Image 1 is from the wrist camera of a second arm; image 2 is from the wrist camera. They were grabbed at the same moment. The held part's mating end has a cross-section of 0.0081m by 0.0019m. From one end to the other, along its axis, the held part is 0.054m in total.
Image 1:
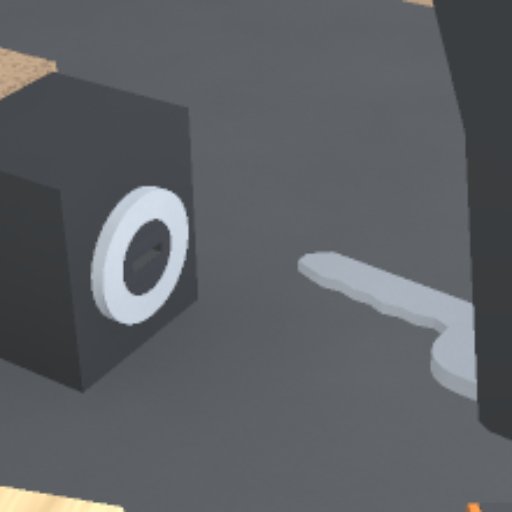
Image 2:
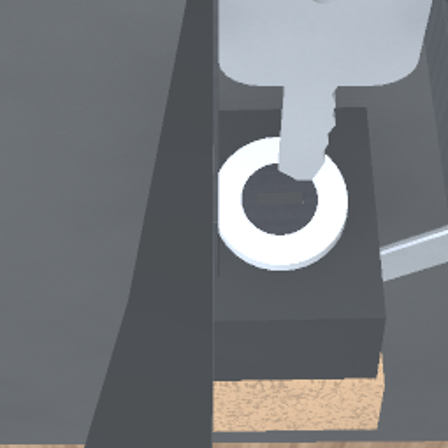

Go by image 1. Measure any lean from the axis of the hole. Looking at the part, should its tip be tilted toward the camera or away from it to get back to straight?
toward
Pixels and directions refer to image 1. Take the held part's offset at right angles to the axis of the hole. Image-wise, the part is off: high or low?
High
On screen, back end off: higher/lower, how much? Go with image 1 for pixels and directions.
Lower, 3°
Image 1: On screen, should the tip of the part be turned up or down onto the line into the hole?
down
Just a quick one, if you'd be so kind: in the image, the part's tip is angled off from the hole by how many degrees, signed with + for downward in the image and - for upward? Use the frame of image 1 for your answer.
-3°
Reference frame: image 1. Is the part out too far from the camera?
No
